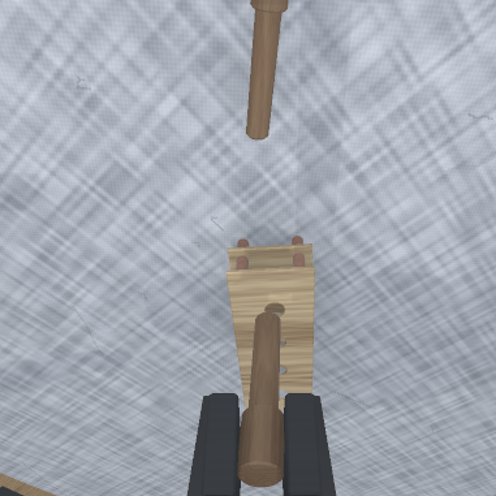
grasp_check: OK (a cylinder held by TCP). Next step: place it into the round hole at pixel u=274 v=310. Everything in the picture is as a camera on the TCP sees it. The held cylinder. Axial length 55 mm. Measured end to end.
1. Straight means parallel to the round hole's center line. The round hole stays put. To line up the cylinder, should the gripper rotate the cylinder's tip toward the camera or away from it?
Rotate the tip 2° toward the camera.
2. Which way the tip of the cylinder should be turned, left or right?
It should be turned to the left.
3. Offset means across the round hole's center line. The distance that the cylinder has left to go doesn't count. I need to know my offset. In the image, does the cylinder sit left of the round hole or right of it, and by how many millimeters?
Left of it, 2.5 mm
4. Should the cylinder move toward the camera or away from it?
away
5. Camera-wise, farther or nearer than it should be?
Nearer
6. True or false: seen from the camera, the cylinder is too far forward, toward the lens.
True
